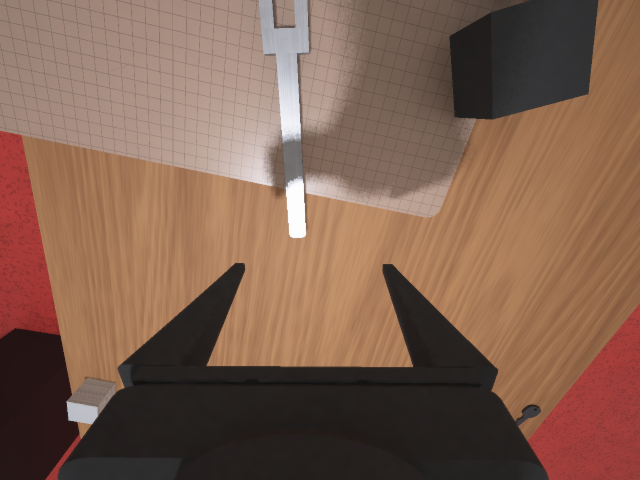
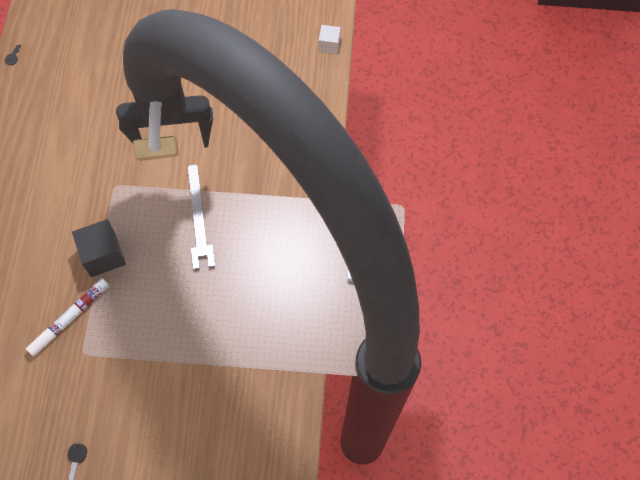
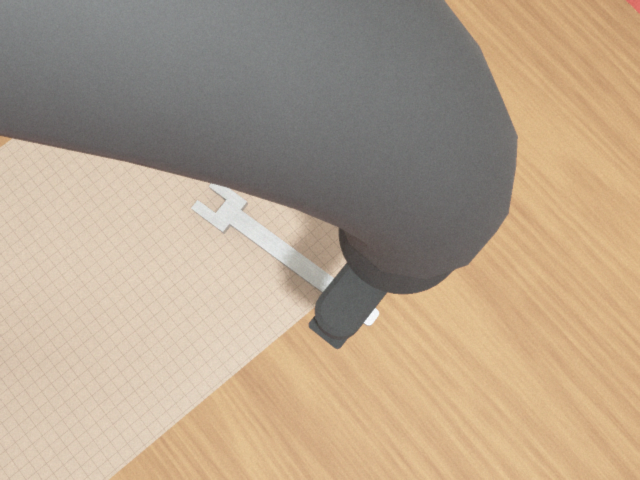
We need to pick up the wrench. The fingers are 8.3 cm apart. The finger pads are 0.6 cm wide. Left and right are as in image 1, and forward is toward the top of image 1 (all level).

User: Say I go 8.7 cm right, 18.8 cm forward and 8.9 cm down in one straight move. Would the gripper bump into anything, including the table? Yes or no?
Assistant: Yes
